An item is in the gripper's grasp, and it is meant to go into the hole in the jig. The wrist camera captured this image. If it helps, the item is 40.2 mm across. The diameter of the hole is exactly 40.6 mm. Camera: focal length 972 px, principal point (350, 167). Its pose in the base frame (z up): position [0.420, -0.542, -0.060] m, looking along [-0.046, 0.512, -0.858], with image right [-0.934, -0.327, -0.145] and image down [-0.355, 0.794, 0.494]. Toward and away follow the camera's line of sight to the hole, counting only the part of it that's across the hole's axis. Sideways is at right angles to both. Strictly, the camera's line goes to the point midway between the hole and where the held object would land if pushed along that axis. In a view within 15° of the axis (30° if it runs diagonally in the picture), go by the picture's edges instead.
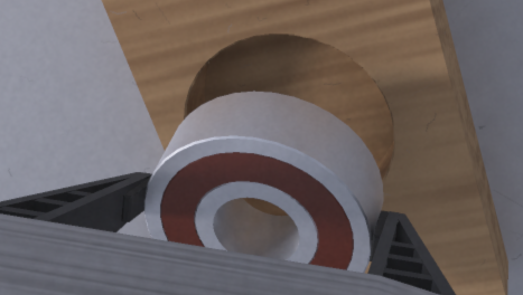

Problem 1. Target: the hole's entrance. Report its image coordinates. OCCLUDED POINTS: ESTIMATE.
(288, 134)
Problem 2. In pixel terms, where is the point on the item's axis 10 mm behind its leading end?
(260, 219)
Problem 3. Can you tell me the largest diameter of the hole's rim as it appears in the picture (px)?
212
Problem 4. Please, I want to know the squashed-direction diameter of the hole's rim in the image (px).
182
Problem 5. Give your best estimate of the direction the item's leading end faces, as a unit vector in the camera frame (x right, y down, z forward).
[0.18, -0.61, 0.77]
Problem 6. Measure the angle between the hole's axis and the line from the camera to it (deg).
30
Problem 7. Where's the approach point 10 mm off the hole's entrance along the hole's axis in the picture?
(277, 159)
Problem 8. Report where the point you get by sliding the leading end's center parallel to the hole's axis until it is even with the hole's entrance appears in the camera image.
(288, 149)
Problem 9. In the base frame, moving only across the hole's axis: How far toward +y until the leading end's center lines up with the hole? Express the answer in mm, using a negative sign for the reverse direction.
-3.3
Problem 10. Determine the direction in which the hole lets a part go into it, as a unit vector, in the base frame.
[0.00, 0.00, -1.00]
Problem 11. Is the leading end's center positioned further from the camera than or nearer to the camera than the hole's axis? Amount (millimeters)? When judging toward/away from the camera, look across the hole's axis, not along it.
3.2 mm further
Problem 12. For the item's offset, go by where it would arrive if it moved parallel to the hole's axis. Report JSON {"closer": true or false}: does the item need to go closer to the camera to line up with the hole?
{"closer": true}
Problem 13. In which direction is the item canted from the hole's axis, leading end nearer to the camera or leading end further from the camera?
nearer
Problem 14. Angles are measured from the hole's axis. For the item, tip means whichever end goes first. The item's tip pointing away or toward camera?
toward
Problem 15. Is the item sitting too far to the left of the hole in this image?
No
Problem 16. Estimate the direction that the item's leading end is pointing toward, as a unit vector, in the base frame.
[0.01, -0.14, -0.99]
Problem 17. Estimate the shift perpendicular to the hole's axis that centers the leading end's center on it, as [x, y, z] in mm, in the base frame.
[1.1, -3.3, 0.0]
